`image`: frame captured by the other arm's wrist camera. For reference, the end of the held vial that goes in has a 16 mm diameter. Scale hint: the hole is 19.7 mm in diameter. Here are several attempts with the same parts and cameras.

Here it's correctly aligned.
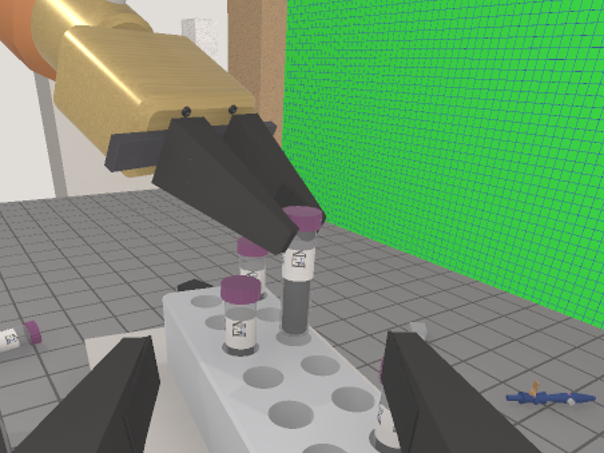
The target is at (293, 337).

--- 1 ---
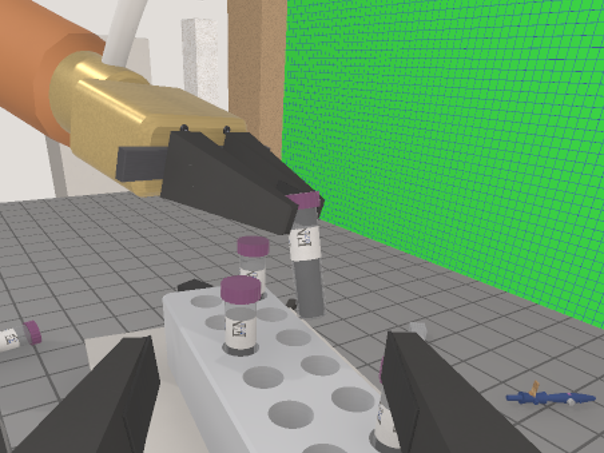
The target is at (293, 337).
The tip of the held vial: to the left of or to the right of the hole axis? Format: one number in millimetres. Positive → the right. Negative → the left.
+9.4
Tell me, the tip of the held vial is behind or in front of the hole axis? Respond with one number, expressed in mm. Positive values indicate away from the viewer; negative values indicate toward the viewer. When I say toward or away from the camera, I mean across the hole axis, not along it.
+6.6
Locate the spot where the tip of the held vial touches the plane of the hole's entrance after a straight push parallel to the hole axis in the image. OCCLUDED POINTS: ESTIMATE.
(310, 333)
